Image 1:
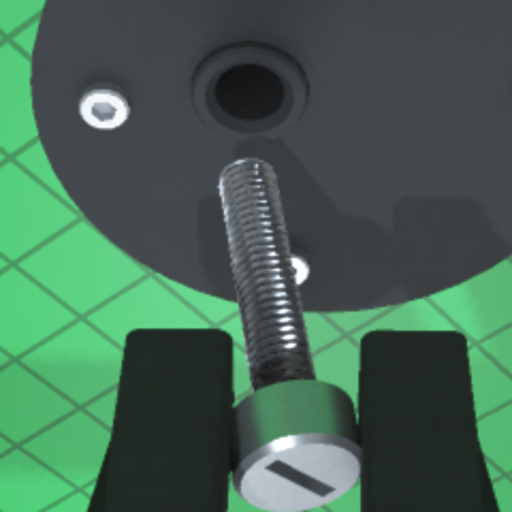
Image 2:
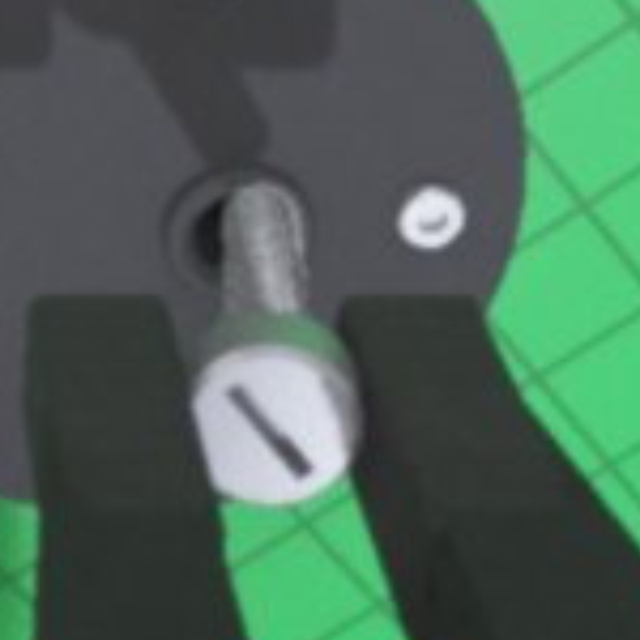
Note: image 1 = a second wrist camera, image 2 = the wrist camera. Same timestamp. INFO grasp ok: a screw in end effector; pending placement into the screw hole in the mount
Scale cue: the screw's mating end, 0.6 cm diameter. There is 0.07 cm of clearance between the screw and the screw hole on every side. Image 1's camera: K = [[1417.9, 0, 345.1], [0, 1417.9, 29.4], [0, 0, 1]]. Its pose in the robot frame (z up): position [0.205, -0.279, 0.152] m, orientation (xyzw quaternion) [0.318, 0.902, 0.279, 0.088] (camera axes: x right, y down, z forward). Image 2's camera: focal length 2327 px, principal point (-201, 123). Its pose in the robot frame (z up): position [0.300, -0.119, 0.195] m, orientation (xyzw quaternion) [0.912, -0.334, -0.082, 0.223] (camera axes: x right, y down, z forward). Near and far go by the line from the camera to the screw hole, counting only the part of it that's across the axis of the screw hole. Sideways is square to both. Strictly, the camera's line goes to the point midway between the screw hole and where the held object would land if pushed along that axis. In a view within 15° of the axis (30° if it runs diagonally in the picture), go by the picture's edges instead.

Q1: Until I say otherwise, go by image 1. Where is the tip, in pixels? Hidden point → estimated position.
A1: (246, 176)
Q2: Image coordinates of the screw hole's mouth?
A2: (249, 98)
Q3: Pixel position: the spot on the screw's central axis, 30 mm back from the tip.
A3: (291, 427)
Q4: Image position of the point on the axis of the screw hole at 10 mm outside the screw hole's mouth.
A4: (245, 159)
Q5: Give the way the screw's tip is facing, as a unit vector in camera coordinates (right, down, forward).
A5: [-0.18, -0.65, 0.74]
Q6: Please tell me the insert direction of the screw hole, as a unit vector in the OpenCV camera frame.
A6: [-0.02, -0.56, 0.83]
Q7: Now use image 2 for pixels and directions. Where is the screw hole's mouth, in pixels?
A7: (240, 240)
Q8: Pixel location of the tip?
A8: (261, 219)
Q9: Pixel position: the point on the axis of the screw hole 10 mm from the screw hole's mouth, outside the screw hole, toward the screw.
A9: (262, 306)
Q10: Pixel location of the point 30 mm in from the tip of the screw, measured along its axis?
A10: (269, 395)
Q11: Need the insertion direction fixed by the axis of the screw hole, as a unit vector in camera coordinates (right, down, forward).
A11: [0.00, -0.46, 0.89]
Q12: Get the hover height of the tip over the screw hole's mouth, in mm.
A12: 6.1 mm
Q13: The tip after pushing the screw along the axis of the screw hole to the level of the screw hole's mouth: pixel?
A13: (247, 180)
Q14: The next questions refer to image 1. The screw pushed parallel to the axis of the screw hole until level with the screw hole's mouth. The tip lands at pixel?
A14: (249, 139)
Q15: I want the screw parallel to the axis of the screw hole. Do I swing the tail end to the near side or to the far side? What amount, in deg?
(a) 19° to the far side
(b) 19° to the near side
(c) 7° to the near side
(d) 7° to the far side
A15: c
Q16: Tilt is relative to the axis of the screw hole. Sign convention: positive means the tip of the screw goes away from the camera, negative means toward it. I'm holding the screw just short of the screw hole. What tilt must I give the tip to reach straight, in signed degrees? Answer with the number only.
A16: 7
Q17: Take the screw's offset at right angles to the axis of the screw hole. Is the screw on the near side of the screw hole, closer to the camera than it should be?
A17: No
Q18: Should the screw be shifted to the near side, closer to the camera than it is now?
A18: Yes
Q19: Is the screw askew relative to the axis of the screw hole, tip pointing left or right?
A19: Left
